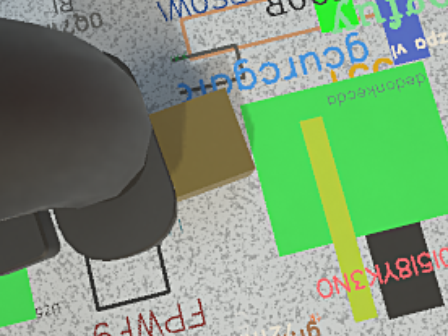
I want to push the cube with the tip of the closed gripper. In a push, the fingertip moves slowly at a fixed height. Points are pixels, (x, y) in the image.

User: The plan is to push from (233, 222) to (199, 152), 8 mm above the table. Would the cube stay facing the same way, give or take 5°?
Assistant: Yes
